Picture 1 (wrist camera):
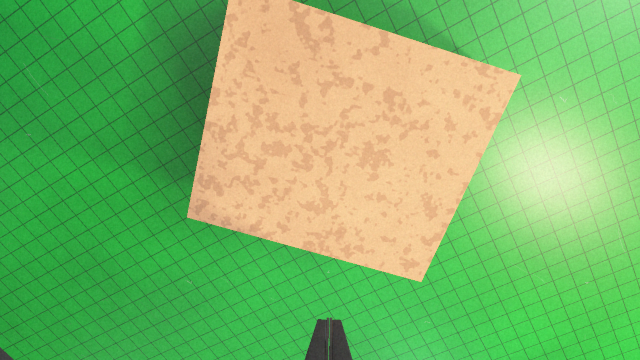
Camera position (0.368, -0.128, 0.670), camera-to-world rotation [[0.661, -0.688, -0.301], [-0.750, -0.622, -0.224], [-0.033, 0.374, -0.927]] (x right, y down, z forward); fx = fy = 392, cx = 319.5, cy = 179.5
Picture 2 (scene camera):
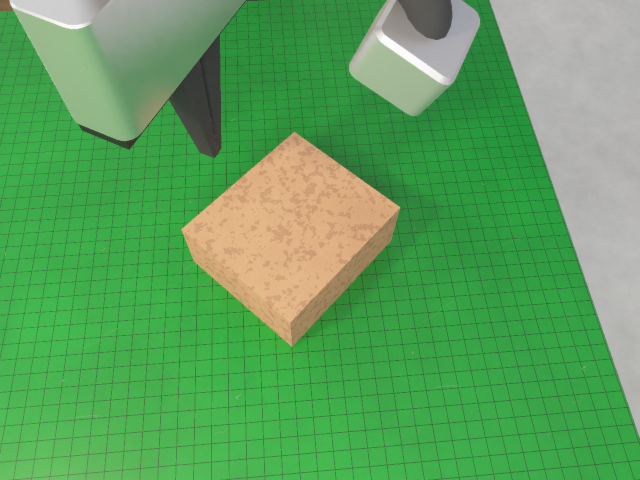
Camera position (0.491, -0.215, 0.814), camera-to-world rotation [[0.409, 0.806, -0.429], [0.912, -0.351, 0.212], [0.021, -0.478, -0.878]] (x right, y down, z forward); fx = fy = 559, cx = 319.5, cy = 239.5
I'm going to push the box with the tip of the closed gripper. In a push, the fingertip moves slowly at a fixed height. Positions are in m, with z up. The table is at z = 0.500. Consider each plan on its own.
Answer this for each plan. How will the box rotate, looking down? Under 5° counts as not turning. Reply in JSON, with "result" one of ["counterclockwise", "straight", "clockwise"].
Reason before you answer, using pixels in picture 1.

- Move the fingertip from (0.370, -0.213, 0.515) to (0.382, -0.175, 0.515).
Center of mass: (339, 136)
Path: (488, 166) to (449, 82)
Looking along the push, its line passes 0.046 m right of the center of mass.
Pushing on the right turns it counterclockwise.
Answer: {"result": "counterclockwise"}

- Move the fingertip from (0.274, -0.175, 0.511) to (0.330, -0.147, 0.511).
Center of mass: (339, 136)
Path: (274, 252) to (305, 130)
Looking along the push, its line passes 0.013 m left of the center of mass.
Pushing on the left turns it clockwise.
Answer: {"result": "clockwise"}

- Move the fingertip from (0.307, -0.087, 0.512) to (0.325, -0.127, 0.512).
Center of mass: (339, 136)
Path: (153, 73) to (260, 106)
The line of the push goes through the center of mass.
That leaves almost no lever to turn it.
Answer: {"result": "straight"}

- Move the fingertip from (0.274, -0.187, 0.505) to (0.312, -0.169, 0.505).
Center of mass: (339, 136)
Path: (293, 259) to (318, 185)
Looking along the push, its line passes 0.001 m left of the center of mass.
That leaves almost no lever to turn it.
Answer: {"result": "straight"}

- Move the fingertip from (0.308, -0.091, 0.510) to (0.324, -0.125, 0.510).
Center of mass: (339, 136)
Path: (165, 77) to (256, 104)
The line of the push goes through the center of mass.
That leaves almost no lever to turn it.
Answer: {"result": "straight"}
